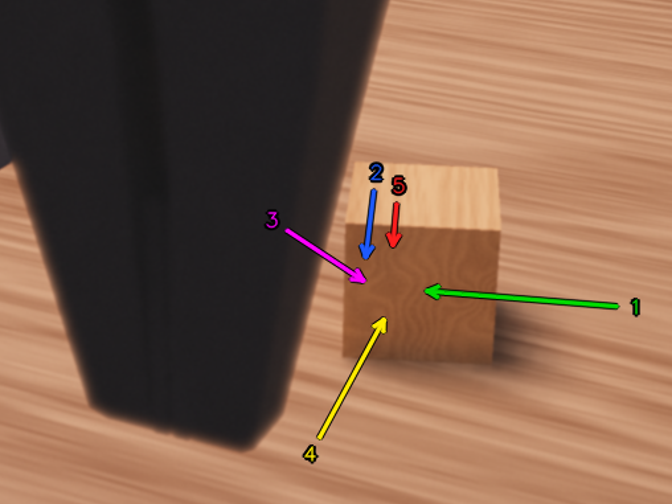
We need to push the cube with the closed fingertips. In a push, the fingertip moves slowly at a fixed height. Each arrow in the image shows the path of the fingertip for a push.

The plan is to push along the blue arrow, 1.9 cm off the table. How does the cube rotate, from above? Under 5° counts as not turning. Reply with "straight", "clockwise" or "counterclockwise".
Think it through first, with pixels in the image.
The push goes from [373, 191] to [365, 256].
In the image, it goes mostly down.
The center of mass is at [421, 260].
The push's line passes left of the center of mass.
Pushing down, left of the center of mass, turns it counterclockwise.
Answer: counterclockwise
